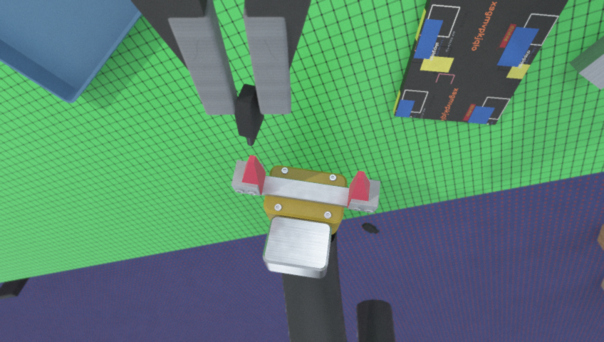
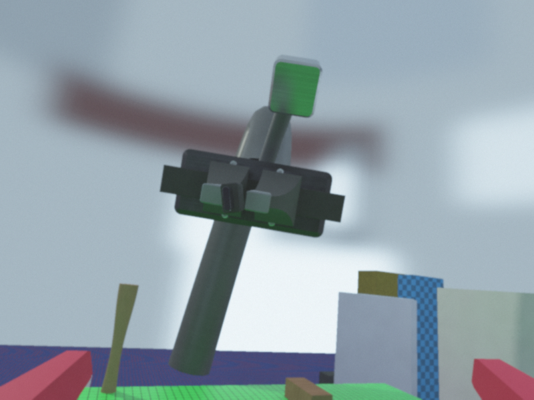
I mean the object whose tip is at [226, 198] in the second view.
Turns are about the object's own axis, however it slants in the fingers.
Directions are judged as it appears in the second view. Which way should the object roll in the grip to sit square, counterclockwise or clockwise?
Clockwise
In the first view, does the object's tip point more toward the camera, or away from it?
Away
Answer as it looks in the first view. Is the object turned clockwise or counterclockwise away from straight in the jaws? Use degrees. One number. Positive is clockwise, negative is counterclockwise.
15
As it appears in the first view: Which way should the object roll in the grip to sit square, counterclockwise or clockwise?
Counterclockwise
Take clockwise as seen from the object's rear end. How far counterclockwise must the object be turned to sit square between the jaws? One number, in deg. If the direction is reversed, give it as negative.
15
